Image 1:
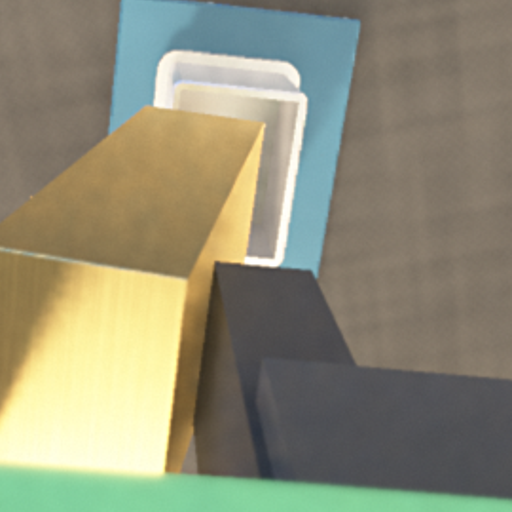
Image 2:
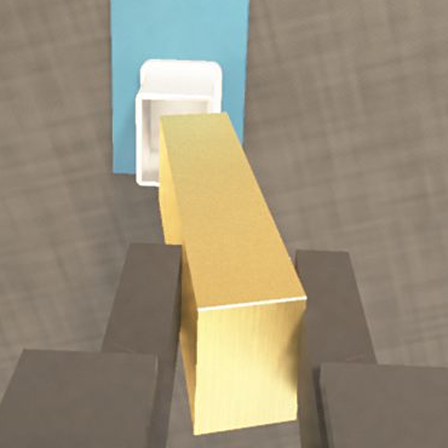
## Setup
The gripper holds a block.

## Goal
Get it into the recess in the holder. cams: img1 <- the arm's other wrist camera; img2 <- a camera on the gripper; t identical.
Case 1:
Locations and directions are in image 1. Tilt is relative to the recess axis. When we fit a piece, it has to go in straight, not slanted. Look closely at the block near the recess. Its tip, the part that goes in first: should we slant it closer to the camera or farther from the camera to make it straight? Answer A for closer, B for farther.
A
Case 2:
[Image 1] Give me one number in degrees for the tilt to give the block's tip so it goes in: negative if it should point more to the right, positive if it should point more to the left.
+11°
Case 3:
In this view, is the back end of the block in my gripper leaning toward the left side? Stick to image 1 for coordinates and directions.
Yes
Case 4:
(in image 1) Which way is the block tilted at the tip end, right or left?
Right
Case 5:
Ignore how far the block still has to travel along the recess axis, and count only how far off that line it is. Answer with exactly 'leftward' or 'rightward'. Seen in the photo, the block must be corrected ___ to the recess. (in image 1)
rightward
